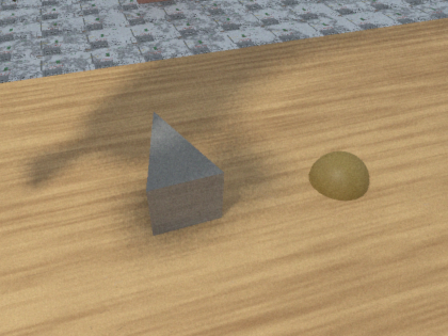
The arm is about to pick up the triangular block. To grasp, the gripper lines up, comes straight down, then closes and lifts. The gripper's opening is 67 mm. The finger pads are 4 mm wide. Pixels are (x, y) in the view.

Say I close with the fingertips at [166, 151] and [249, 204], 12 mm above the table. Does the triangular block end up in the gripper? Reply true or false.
false
